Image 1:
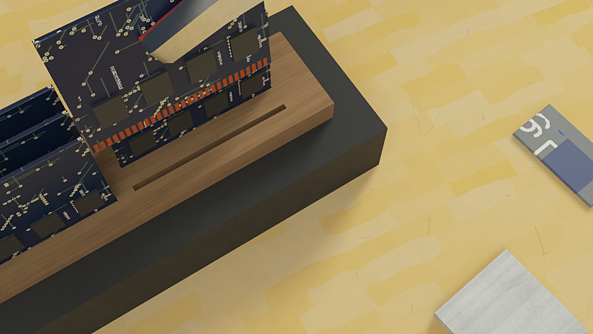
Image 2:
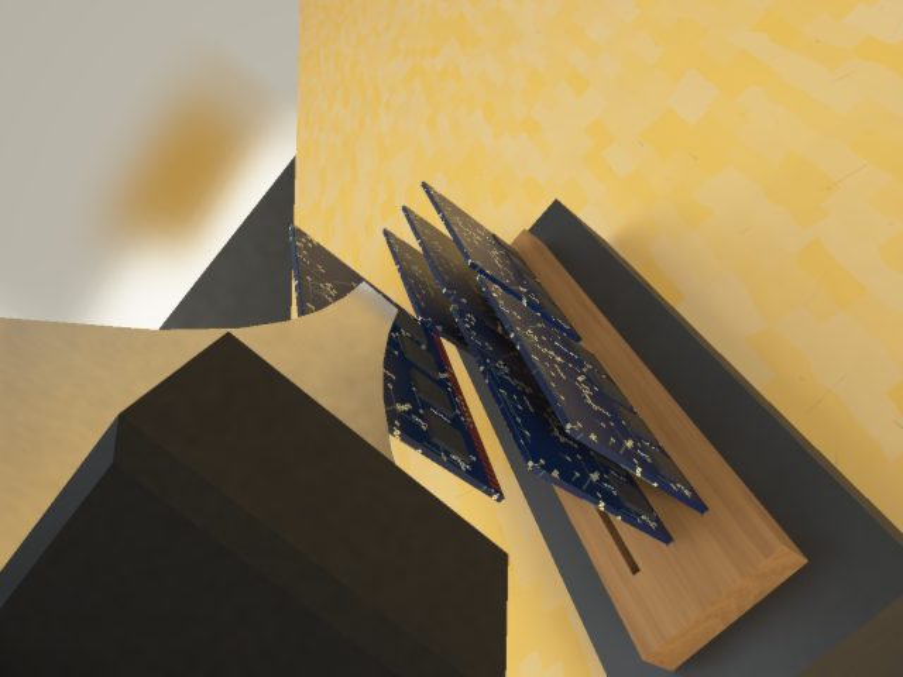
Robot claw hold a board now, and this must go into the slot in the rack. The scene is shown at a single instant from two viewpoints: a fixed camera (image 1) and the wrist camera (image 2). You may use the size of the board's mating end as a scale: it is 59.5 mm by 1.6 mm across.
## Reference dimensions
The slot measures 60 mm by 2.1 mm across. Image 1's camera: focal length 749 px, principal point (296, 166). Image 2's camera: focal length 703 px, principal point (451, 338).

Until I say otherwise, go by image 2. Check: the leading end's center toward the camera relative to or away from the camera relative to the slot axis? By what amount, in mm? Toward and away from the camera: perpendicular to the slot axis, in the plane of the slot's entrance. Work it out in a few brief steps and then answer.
Image 2: leading end at (465, 407), slot at (582, 477)
Image 1: leading end at (184, 105), slot at (211, 146)
Let g be the gap along the axis, d the offset away from image 2's camera, and s the offset downward in image 2
s ≈ -0.9 mm
In image 2 it looks 30.3 mm out along the axis: 0.7 g + 0.71 d = 30.3
In image 1 it looks 13.4 mm out along the axis: 0.46 g - 0.6 d - 0.65 s = 13.4
Solving: g = 36.5 mm, d = 6.7 mm
=> 6.7 mm away
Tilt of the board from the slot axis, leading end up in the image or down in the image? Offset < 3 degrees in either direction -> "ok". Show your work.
Leading end at (465, 407)
30 mm back along its center line: (371, 340)
If it were straight, that would be at (363, 350)
The difference has a component of 12.2 px up in the image
At about 4.79 px/mm, that's 12.2 / 4.79 = 2.5 mm
Its rear end leans asin(2.5 / 30) = 5° that way, so its leading end points down in the image
=> Down
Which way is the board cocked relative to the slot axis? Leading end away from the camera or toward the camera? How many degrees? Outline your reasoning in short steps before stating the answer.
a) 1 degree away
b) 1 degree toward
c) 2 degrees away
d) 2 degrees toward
Leading end at (465, 407)
30 mm back along its center line: (371, 340)
If it were straight, that would be at (363, 350)
The difference has a component of 2.0 px toward the camera
At about 2.05 px/mm, that's 2.0 / 2.05 = 1.0 mm
Its rear end leans asin(1.0 / 30) = 2° that way, so its leading end points away from the camera
=> c
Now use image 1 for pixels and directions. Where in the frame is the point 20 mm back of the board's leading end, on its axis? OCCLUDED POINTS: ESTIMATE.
(171, 64)
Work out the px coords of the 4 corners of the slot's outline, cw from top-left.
(133, 185), (282, 104), (285, 108), (136, 190)
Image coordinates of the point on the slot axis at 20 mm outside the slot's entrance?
(205, 118)
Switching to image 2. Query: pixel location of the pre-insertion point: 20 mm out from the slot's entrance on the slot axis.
(528, 447)
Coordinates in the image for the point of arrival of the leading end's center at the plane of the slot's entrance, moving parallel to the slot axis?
(567, 465)
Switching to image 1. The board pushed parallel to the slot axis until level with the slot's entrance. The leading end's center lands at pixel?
(197, 159)
